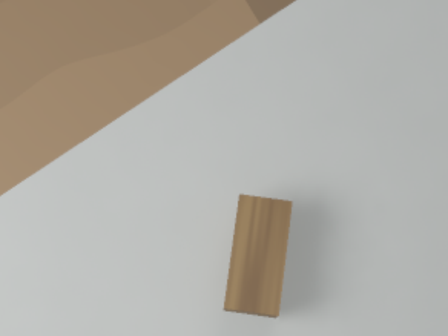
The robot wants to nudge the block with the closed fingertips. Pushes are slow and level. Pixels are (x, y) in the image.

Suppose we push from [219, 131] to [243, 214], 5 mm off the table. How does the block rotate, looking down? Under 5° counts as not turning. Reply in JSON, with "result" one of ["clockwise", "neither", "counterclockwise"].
{"result": "neither"}
